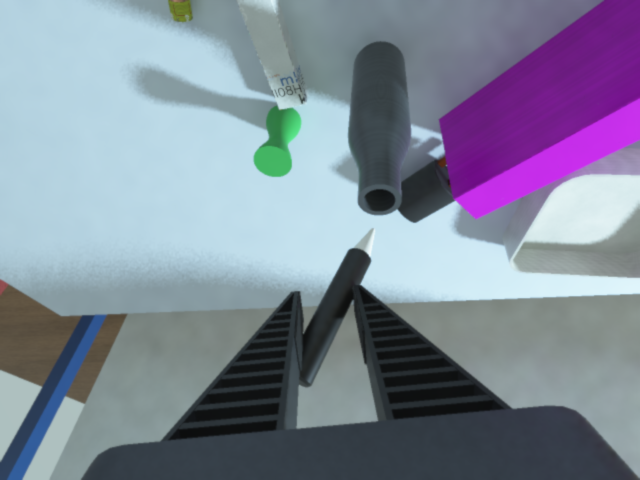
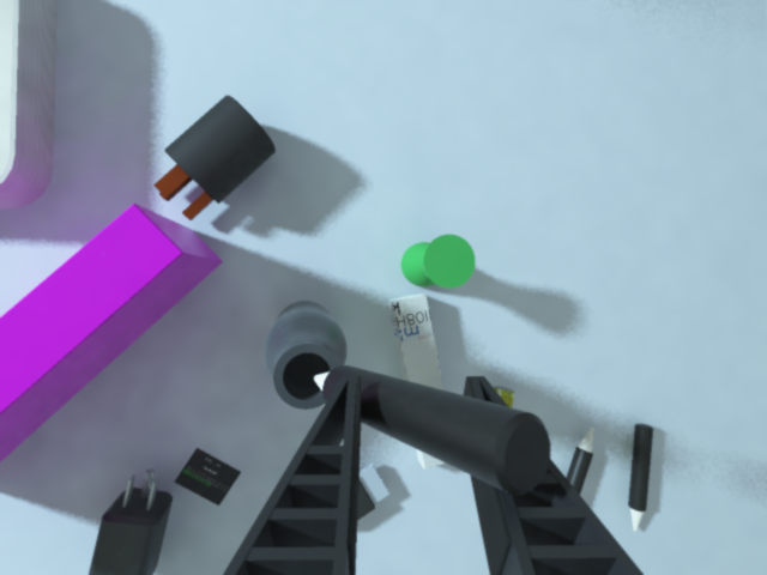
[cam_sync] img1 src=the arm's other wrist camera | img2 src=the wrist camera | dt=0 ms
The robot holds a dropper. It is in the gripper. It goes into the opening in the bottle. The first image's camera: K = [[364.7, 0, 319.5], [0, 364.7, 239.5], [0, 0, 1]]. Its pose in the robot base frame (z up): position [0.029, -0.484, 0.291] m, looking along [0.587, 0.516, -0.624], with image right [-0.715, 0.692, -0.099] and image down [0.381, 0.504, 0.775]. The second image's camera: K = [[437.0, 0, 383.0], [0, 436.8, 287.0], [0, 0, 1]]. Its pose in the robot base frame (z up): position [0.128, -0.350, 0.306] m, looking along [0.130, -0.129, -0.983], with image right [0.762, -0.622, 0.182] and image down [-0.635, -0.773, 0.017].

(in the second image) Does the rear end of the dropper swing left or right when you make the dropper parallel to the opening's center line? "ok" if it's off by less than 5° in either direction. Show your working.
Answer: Leading end at [317, 378]
50 mm back along its center line: [413, 413]
If it were straight, that would be at [326, 436]
The difference has a component of 90.1 px right
At about 5.02 px/mm, that's 90.1 / 5.02 = 17.9 mm
Its rear end leans asin(17.9 / 50) = 21° that way, so its leading end points left
=> Left
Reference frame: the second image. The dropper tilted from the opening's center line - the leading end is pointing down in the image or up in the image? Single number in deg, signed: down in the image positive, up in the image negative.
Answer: 3
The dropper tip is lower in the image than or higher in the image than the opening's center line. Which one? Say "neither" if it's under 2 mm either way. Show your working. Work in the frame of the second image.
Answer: Leading end at [317, 378], opening at [307, 376]
Gap along the axis ≈ 16.7 mm
Pushed straight in, it lands at [315, 367]
Its miss has a component of 8.8 px up in the image
Scale that way ≈ 2.93 px/mm
Offset = 8.8 / 2.93 = 3.0 mm
=> Higher
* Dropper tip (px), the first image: [373, 229]
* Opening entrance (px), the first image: [379, 200]
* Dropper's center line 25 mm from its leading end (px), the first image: [352, 269]
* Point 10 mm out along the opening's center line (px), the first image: [379, 215]
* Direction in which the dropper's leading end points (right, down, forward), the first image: [0.44, -0.74, 0.50]
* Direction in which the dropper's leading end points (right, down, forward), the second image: [-0.52, 0.03, 0.85]
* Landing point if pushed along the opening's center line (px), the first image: [373, 204]
